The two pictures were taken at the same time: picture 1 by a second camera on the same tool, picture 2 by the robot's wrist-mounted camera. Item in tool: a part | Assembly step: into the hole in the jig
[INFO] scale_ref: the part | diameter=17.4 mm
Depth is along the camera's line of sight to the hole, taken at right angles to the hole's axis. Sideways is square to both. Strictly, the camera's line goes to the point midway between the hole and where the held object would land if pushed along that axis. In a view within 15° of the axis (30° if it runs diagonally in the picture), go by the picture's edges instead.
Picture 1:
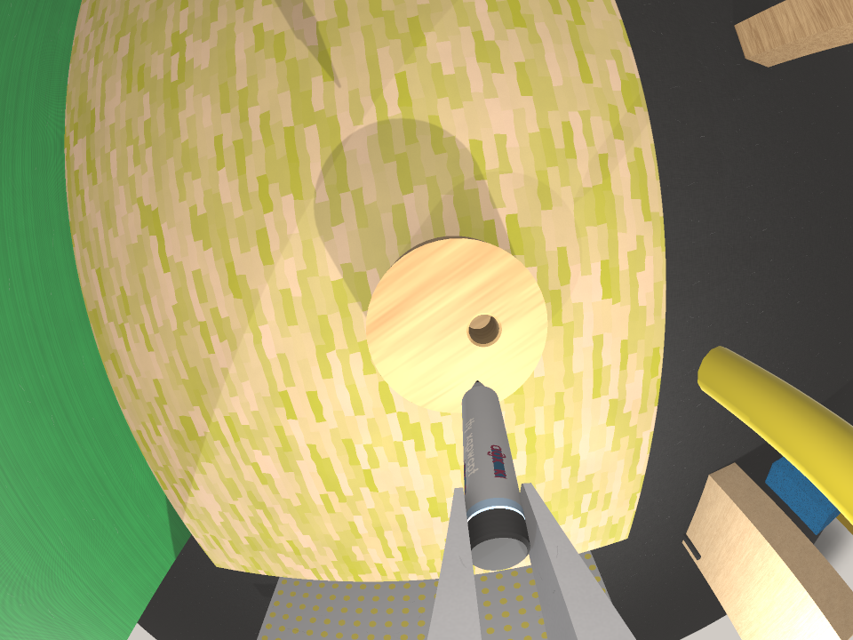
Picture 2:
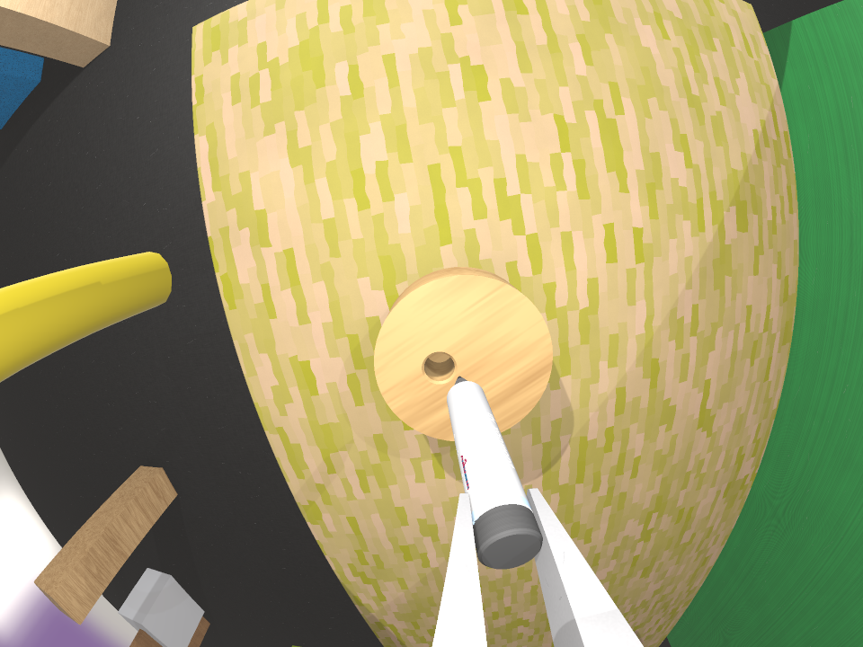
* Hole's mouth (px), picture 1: (484, 330)
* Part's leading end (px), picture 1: (477, 381)
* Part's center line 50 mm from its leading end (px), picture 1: (484, 435)
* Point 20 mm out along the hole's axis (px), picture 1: (489, 340)
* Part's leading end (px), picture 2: (459, 377)
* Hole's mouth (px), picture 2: (439, 368)
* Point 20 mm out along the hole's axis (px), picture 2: (439, 381)
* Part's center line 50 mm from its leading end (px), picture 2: (475, 431)
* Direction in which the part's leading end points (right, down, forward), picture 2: [-0.06, -0.28, 0.96]
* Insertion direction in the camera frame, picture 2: [0.01, -0.27, 0.96]
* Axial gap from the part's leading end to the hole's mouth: 45.4 mm
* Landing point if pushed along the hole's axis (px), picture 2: (454, 347)
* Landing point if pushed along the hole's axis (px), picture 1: (468, 351)
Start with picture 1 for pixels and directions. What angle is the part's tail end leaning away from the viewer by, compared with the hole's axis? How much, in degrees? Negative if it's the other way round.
-1.7
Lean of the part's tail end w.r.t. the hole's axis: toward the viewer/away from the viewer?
Toward
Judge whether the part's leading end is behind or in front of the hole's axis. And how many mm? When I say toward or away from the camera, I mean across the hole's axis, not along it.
Behind, 9.4 mm
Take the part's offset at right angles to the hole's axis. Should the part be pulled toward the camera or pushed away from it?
pulled
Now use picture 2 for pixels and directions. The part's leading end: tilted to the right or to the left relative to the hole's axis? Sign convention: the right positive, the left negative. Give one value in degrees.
-3.6
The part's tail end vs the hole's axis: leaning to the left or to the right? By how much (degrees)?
Right, 3.6°
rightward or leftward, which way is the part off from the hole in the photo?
rightward
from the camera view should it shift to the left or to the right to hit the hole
to the left
